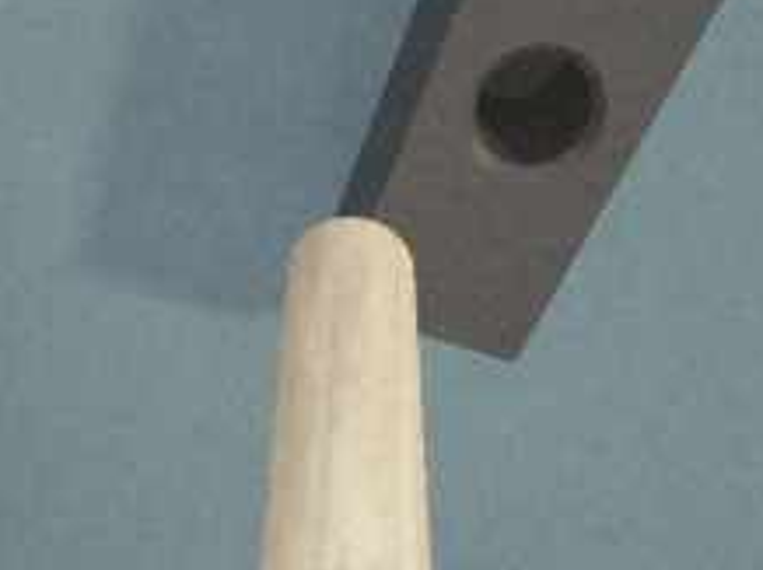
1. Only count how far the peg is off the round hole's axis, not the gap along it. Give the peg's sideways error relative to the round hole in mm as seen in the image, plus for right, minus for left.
-28.9 mm
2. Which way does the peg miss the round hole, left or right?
left
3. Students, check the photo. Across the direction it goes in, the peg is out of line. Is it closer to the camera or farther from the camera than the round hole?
Farther
